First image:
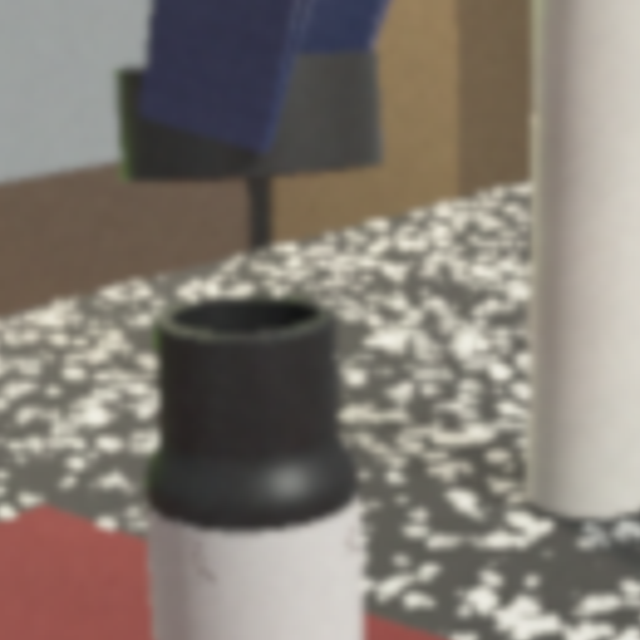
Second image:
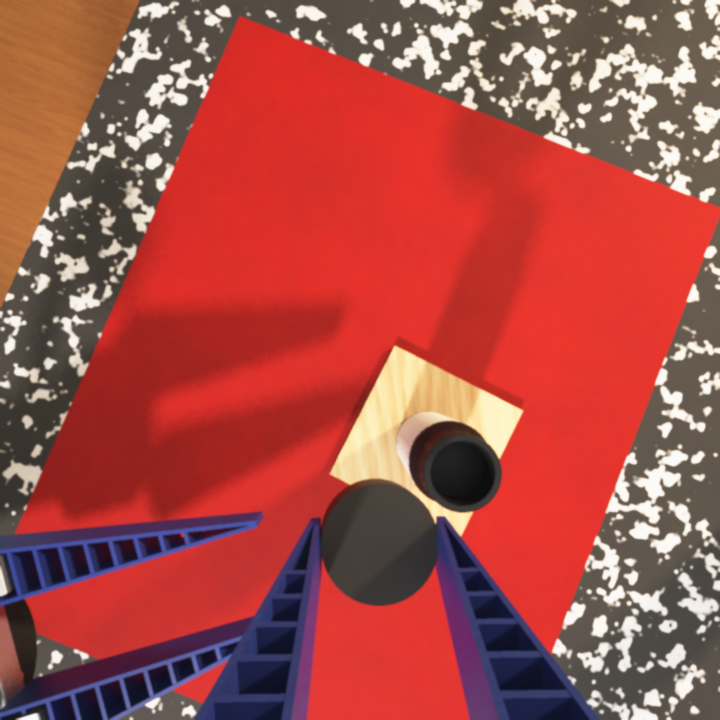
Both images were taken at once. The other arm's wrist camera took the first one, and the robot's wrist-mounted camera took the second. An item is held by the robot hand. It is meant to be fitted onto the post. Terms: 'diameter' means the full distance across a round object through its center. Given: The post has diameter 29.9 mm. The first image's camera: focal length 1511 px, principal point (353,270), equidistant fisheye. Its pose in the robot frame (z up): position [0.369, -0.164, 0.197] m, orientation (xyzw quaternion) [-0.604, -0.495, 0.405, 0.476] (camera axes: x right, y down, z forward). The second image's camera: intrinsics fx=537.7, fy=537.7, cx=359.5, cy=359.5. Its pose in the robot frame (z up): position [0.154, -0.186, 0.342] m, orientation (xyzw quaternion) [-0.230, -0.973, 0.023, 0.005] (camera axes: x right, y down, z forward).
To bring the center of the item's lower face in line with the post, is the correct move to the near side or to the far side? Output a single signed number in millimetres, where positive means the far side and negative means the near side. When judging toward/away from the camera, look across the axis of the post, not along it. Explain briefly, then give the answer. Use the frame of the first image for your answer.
The first image: leading end at (253,171), post at (244,314)
The second image: leading end at (375,533), post at (462,473)
Let g be the gap along the axis, d the offset away from the first image's camera, and s the offset to the right in the first image
s ≈ 1.9 mm
In the first image it looks 19.0 mm out along the axis: 0.97 g + 0.25 d = 19.0
In the second image it looks 33.2 mm across the axis (down is positive): -0.87 d + 0.49 s = 33.2
Solving: g = 29.1 mm, d = -37.1 mm
Final answer: 37.1

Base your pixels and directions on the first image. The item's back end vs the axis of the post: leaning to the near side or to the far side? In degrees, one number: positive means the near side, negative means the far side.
-6
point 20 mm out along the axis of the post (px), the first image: (240,192)
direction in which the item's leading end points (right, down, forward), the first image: [0.06, 0.99, 0.12]
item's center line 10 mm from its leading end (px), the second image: (378,540)
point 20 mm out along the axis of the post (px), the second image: (474,482)
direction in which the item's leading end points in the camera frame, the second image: [-0.08, 0.11, 0.99]
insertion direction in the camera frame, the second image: [0.00, 0.05, 1.00]
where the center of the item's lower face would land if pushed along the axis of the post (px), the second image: (372,512)
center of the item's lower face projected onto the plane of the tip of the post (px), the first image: (259,380)
